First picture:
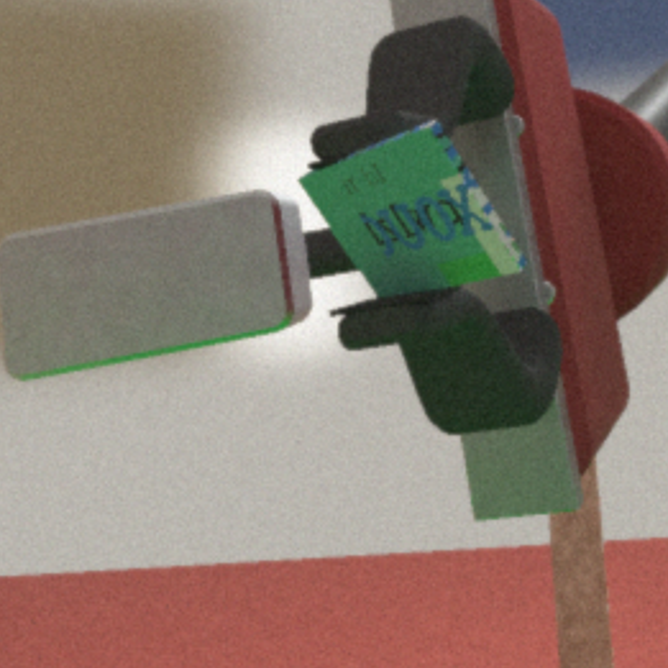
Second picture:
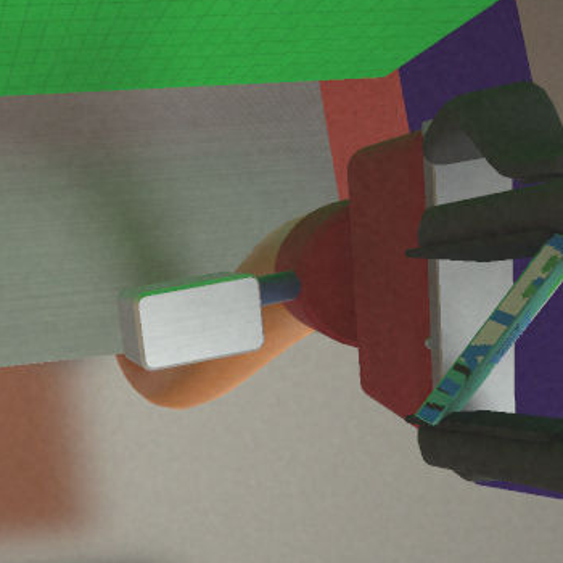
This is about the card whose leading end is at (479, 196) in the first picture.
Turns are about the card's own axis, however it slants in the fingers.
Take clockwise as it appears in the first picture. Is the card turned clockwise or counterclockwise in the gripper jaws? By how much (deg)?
counterclockwise, 29 deg

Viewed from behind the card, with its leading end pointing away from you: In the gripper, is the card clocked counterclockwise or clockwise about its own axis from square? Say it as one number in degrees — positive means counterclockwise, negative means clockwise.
-29

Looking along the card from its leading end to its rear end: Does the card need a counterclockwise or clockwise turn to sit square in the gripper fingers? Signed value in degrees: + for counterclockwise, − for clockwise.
-29
